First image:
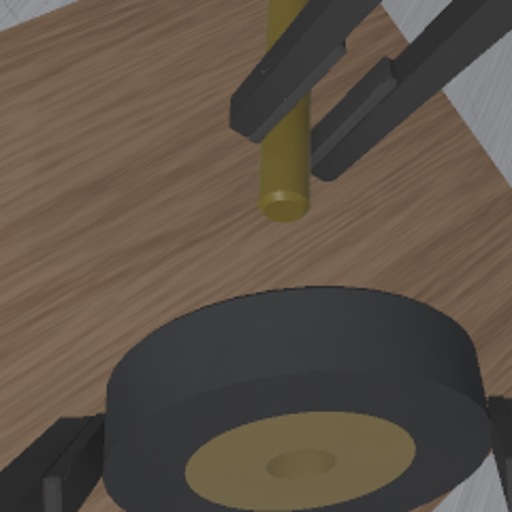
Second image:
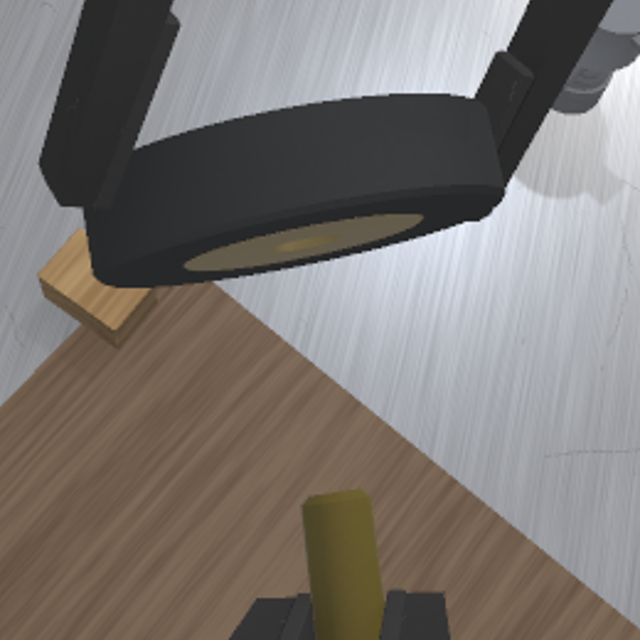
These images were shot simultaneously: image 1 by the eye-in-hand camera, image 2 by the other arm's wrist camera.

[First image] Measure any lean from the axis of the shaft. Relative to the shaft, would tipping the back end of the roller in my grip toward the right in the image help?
No

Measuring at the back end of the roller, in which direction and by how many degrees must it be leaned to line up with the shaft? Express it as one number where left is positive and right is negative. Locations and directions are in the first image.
+6°

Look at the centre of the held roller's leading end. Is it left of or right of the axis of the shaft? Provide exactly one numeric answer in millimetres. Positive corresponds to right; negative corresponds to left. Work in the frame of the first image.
2

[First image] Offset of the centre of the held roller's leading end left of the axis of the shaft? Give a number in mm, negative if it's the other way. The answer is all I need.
-2

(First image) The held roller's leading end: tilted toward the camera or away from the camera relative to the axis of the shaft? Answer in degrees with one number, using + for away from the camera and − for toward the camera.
1

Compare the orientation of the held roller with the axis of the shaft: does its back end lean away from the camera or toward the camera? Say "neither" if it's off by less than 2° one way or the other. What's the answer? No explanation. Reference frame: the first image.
neither

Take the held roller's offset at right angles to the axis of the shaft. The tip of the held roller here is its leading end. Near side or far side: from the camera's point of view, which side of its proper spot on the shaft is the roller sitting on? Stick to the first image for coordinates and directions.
Near side

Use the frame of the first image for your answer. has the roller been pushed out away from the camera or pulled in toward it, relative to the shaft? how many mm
pulled in toward the camera, 3 mm

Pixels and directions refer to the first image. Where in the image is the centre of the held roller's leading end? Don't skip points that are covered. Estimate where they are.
(294, 381)

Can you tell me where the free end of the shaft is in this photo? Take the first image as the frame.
(283, 211)

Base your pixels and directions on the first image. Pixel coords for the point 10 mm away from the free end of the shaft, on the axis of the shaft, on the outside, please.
(282, 265)

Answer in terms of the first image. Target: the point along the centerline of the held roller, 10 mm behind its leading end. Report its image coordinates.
(300, 451)

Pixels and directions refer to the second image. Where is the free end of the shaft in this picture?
(335, 492)

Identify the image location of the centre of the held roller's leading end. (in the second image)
(305, 243)

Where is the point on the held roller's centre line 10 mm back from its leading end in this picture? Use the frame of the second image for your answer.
(290, 167)

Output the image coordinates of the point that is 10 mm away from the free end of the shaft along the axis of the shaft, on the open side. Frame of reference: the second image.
(325, 409)

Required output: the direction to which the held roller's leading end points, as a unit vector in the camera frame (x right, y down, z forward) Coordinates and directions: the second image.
[0.21, 0.95, -0.21]

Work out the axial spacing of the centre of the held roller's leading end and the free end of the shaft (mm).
30 mm

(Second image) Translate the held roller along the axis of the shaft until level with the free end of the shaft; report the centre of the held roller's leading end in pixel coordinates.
(333, 492)

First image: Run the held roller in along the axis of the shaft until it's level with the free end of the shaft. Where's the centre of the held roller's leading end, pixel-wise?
(297, 200)
